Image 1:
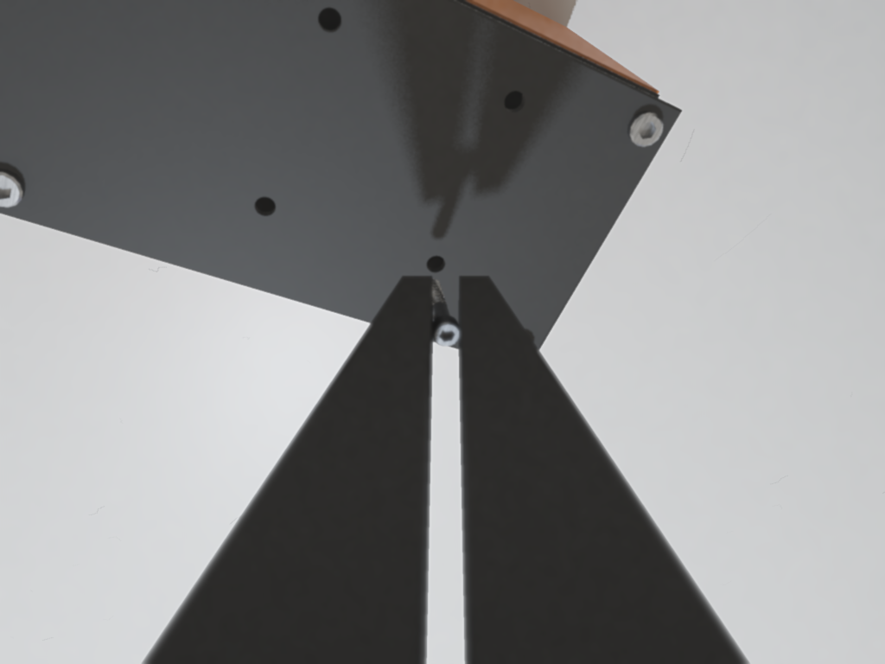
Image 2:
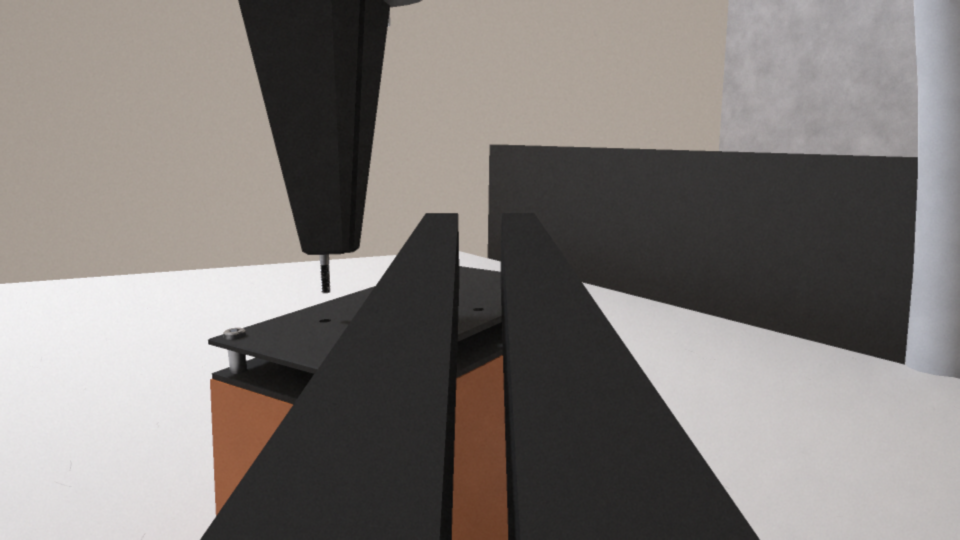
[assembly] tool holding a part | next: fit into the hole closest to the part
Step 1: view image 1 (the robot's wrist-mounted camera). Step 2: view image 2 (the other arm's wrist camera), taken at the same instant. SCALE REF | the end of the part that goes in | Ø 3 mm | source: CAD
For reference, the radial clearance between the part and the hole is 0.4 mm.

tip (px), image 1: (432,285)
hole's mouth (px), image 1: (435,264)
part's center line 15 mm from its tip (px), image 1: (444,325)
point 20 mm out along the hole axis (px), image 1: (452,317)
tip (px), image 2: (325,292)
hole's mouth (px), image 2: (325,320)
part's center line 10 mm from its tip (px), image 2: (324,260)
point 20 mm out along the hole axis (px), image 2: (319,257)
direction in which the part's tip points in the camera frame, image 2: [-0.01, 0.97, 0.23]
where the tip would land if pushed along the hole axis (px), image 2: (328,319)
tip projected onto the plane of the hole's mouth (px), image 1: (426,264)
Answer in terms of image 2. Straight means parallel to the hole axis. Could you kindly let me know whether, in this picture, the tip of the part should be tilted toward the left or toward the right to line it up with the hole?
The tip should be tilted toward the right.
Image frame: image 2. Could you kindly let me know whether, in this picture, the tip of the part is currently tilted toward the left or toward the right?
The tip is tilted toward the left.
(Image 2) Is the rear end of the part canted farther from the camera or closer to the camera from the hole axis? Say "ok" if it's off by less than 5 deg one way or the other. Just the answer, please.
ok
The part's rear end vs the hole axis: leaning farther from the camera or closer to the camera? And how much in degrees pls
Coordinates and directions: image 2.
closer, 1 deg
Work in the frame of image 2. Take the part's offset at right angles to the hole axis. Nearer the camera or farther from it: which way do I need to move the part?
Nearer the camera.
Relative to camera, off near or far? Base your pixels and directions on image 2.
Far
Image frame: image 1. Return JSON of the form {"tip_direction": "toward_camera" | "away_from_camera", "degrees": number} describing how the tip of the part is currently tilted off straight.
{"tip_direction": "away_from_camera", "degrees": 2}
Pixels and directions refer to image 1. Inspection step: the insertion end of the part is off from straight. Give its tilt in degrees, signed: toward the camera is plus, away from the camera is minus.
-2°
